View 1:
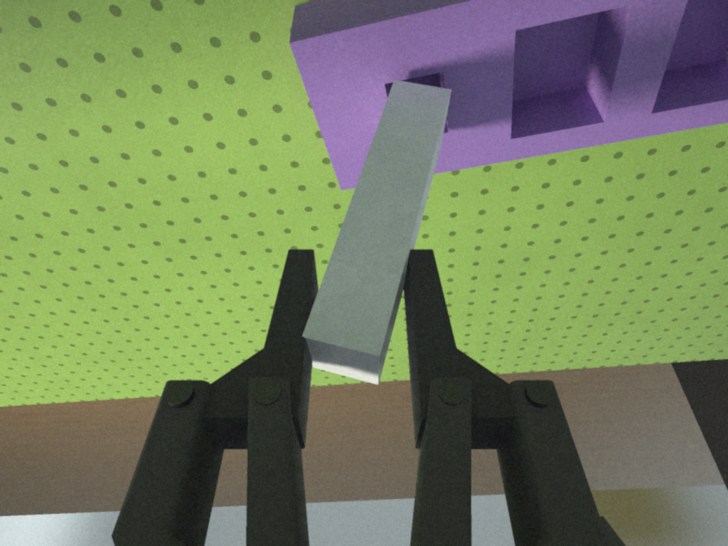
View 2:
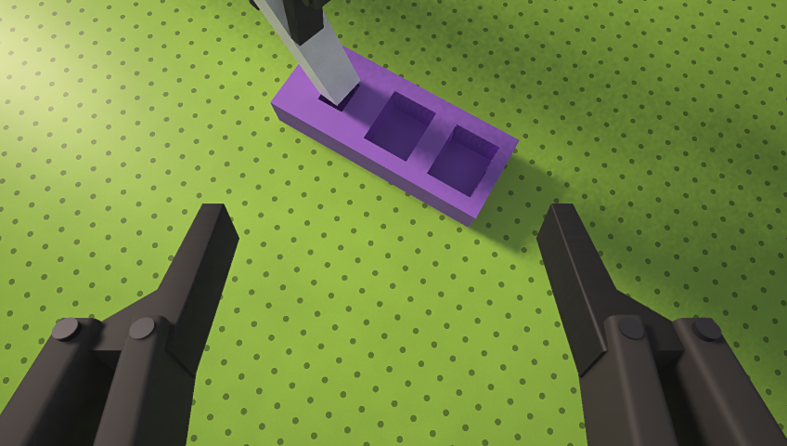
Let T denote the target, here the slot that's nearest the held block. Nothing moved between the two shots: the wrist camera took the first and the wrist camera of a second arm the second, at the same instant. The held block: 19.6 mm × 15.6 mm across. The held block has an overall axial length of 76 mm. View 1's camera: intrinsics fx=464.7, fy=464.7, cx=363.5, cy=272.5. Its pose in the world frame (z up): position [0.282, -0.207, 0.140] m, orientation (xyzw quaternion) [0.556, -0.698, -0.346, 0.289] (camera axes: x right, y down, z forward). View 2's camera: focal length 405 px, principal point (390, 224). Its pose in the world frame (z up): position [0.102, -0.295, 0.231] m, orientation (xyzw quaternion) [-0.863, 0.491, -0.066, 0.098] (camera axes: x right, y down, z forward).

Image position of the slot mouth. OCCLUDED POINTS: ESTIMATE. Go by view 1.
(418, 109)

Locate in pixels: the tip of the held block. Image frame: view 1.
(419, 113)

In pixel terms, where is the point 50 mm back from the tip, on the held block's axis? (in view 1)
(375, 258)

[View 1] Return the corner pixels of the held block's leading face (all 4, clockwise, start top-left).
(394, 79), (451, 89), (441, 143), (391, 133)

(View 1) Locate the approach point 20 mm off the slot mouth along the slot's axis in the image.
(424, 153)

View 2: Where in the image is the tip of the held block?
(340, 86)

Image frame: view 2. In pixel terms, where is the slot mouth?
(339, 91)

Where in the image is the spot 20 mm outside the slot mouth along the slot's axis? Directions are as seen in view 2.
(335, 71)

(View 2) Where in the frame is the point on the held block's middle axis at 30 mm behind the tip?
(316, 49)

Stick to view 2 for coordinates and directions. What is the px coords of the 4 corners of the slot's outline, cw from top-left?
(336, 72), (360, 84), (341, 112), (317, 98)

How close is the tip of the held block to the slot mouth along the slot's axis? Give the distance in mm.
4 mm

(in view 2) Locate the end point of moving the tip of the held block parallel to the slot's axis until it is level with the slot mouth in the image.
(340, 90)

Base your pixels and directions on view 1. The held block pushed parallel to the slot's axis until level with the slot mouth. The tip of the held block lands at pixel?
(418, 105)

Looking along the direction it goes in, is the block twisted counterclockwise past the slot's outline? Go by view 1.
No.

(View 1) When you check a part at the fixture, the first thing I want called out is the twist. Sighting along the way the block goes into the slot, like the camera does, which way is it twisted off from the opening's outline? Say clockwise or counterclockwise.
clockwise

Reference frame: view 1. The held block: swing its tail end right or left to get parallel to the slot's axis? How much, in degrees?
Right, 18°

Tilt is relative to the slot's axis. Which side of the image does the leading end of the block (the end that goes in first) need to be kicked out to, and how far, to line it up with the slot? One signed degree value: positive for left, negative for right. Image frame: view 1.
18°

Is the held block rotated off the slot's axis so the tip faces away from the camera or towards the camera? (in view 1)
Towards

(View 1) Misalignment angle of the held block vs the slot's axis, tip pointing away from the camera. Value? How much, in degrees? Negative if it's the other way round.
-4

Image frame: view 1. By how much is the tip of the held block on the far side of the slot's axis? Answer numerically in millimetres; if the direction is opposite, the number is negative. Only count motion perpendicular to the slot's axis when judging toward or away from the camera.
-1

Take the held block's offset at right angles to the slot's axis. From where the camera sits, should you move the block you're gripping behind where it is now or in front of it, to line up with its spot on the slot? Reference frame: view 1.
Behind
